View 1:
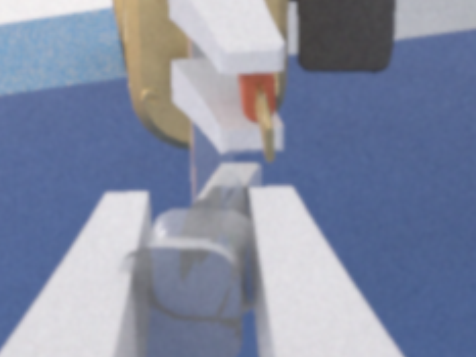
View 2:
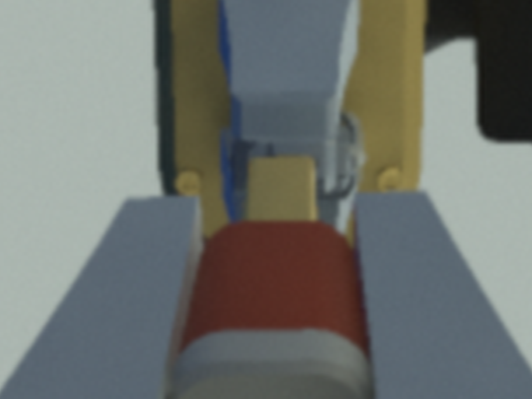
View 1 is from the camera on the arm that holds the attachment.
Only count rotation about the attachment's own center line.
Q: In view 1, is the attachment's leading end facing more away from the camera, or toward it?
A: away
